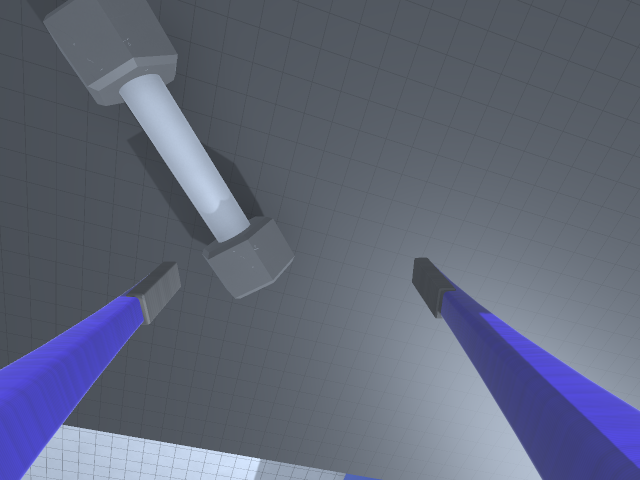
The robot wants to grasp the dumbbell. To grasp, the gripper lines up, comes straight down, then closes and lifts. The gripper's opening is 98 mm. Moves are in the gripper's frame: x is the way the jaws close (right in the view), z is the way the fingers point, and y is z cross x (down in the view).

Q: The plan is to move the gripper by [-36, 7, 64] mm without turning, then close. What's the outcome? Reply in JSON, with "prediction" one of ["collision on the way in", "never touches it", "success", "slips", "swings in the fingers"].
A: {"prediction": "slips"}
